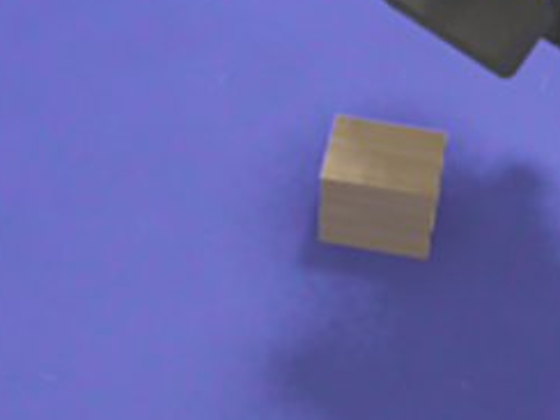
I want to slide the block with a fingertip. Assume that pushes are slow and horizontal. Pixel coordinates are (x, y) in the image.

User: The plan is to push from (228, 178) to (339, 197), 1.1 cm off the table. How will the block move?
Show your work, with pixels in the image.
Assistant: In the image, it goes mostly right.
The center of mass is at (381, 187). Projected to the push's height, it's at (380, 202).
The push's line passes through the center of mass.
Pushing right, through the center of mass, slides it with almost no turn.
Answer: It slides along with almost no turn.
